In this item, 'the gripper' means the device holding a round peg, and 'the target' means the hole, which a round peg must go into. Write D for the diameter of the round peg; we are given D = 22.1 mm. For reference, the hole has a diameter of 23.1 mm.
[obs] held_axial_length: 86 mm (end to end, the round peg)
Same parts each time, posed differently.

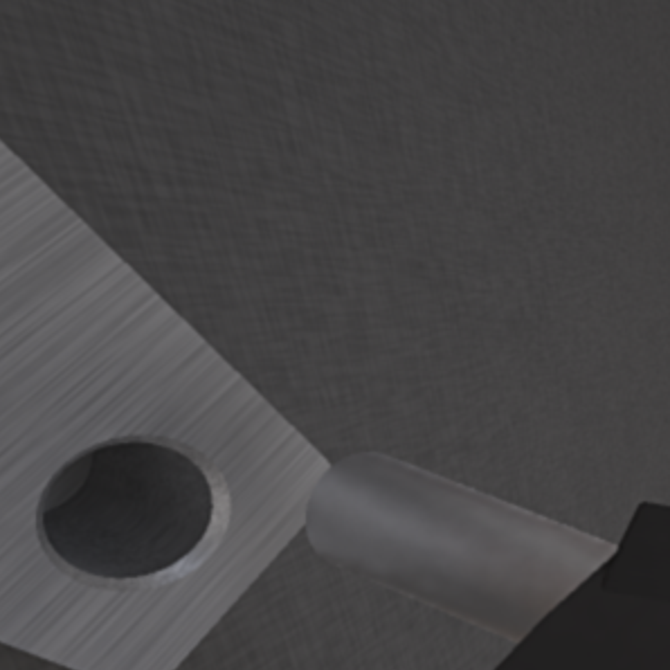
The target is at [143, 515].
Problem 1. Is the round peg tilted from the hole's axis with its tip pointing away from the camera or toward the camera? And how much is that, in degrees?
0 degrees

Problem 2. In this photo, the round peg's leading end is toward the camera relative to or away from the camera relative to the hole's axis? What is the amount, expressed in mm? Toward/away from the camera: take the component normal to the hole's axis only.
16.9 mm away

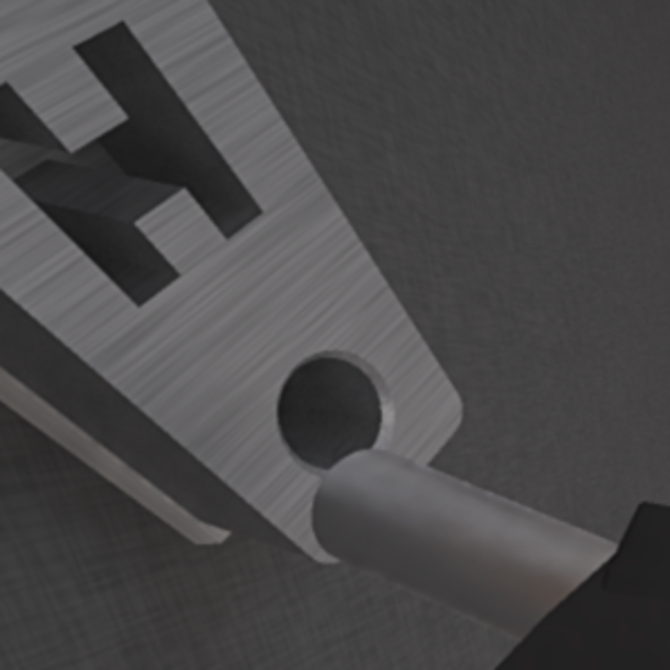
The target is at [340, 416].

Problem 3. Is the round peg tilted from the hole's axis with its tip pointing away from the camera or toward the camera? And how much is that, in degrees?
1 degree toward

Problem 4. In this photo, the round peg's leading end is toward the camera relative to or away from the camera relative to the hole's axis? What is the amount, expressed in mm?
11.4 mm toward

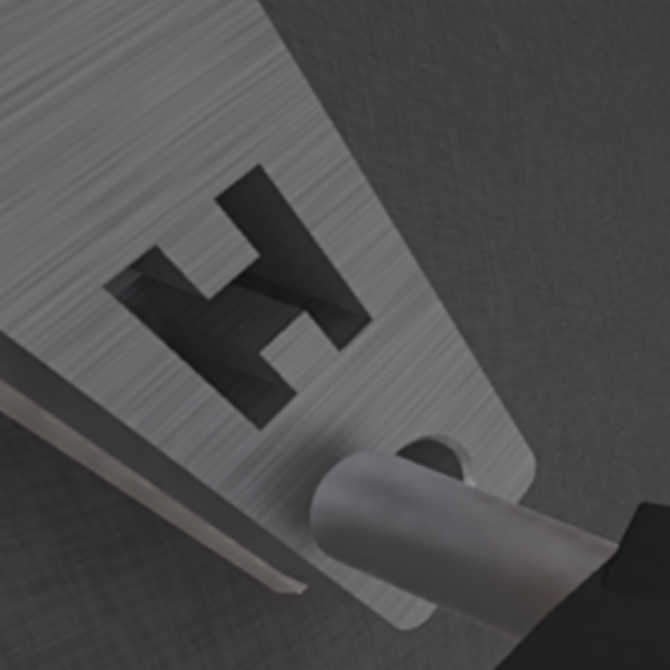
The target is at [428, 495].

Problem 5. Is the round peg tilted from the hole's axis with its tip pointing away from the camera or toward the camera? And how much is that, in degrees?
0 degrees

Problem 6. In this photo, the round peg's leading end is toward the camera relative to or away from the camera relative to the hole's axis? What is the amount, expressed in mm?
17.8 mm toward
